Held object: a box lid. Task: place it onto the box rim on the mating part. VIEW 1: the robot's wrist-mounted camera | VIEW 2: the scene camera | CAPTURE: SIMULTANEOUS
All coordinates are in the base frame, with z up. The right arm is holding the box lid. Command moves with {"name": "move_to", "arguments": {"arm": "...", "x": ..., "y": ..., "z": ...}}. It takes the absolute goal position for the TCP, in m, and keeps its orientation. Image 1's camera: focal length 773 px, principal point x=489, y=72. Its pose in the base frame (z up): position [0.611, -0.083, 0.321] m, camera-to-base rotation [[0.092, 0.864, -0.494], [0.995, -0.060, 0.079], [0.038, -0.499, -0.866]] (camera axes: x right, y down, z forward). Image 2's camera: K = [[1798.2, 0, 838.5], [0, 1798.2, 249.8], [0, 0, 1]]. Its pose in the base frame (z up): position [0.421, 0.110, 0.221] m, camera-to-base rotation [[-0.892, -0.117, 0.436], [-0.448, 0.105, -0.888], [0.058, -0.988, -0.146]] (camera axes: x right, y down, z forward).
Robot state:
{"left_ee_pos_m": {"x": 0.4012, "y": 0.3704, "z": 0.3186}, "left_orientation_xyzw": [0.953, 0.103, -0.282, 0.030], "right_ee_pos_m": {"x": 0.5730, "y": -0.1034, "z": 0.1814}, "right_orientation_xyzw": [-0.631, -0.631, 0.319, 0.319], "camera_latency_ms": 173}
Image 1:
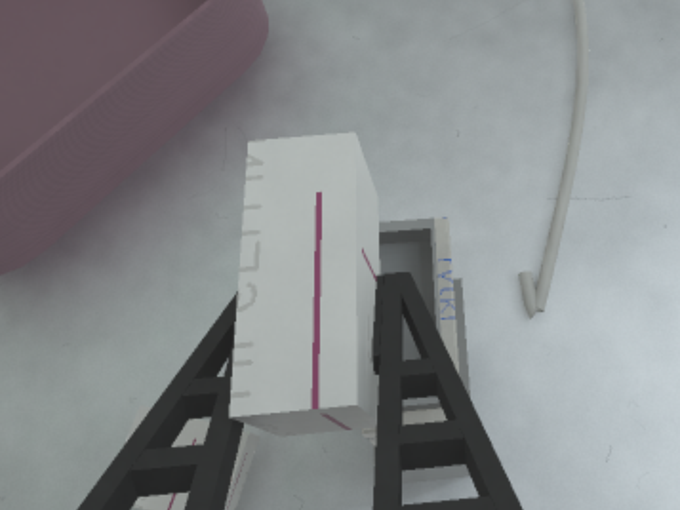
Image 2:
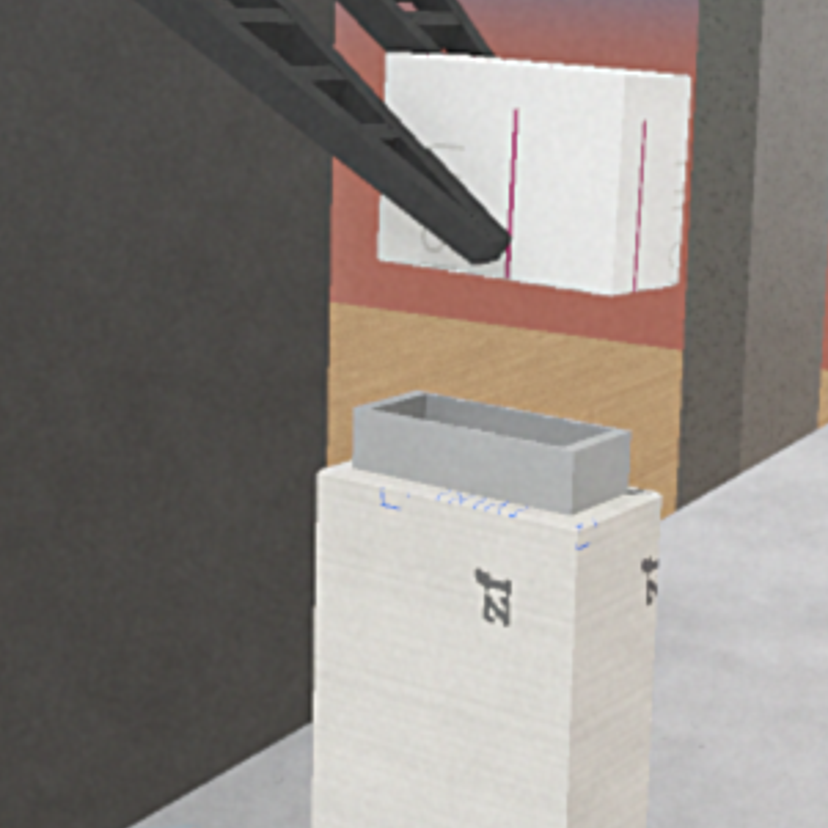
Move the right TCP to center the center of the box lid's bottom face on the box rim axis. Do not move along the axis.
{"name": "move_to", "arguments": {"arm": "right", "x": 0.5694, "y": -0.0912, "z": 0.1814}}
